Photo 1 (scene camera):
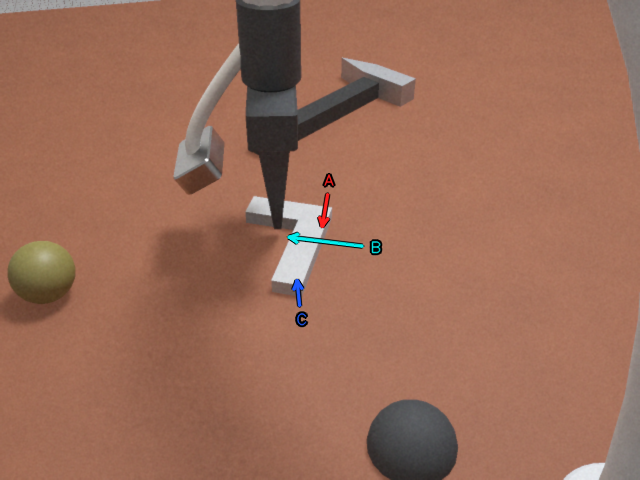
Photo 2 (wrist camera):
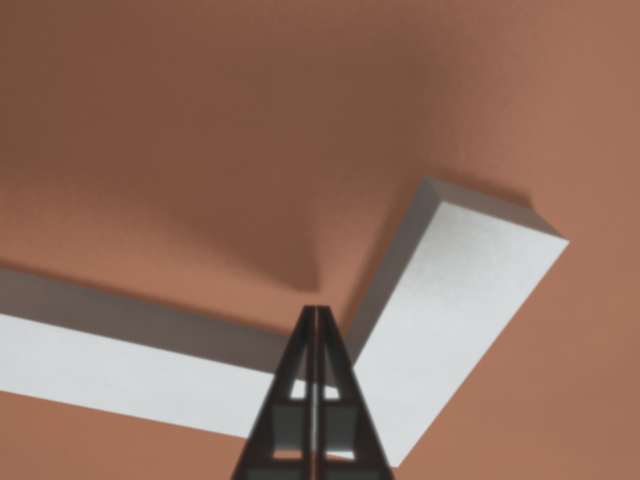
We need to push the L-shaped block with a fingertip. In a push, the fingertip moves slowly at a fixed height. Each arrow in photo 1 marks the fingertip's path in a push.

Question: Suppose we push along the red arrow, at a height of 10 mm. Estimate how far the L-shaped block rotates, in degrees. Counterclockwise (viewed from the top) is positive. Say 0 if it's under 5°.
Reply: -16
